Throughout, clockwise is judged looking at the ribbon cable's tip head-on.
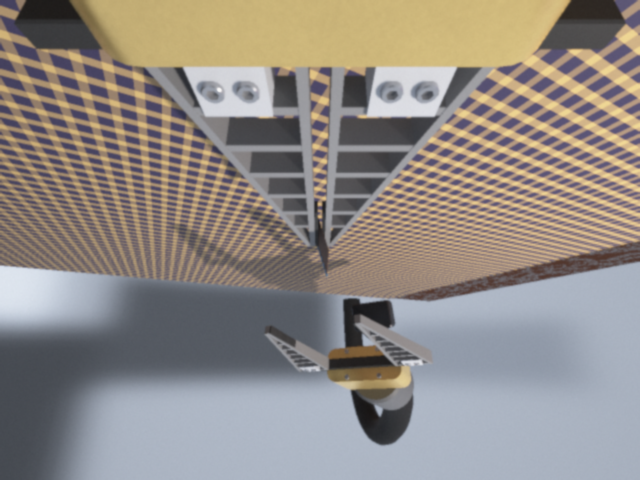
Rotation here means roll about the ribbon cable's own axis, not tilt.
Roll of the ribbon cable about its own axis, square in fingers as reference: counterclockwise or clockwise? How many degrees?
Clockwise, 16°
